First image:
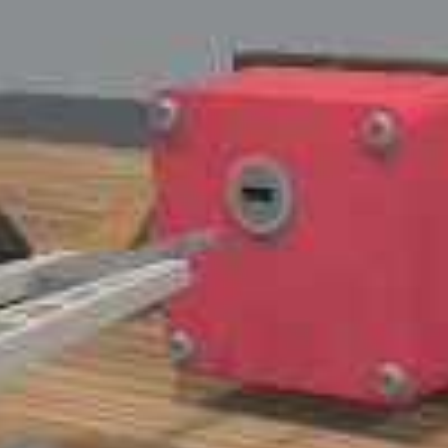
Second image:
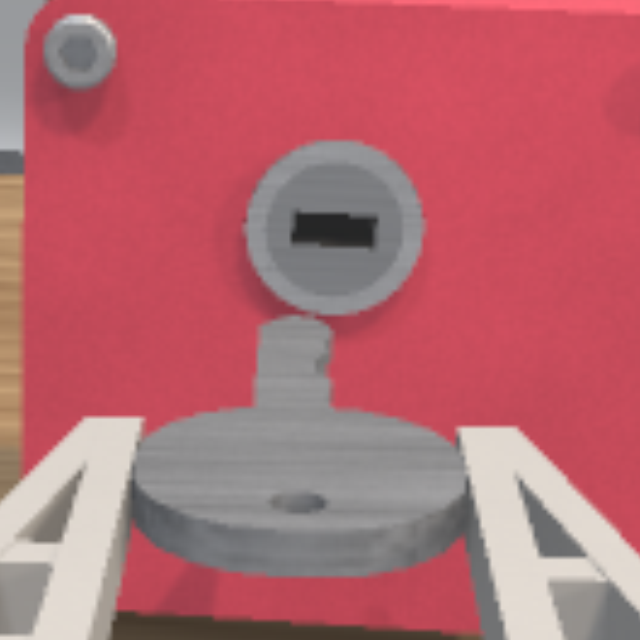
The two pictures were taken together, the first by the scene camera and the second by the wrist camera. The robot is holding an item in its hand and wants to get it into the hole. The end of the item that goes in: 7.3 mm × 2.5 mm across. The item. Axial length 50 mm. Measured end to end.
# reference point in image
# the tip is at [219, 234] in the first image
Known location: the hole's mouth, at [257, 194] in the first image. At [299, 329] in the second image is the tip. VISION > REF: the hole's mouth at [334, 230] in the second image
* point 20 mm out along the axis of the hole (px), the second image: [337, 288]
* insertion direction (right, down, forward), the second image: [0.08, -0.37, 0.93]
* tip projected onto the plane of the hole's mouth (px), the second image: [300, 298]
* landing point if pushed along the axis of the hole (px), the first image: [249, 225]
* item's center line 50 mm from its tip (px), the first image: [60, 285]
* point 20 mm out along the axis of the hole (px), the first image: [197, 213]
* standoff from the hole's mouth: 10.0 mm
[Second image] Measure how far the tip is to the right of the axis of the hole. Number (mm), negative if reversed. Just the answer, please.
-3.5
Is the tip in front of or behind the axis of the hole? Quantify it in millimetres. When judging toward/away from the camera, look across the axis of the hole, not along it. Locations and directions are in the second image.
behind, 6.7 mm
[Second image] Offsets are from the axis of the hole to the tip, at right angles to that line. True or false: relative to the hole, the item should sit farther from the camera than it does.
False
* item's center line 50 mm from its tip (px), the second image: [297, 551]
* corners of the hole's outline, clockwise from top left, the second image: [293, 211], [377, 215], [375, 248], [291, 244]
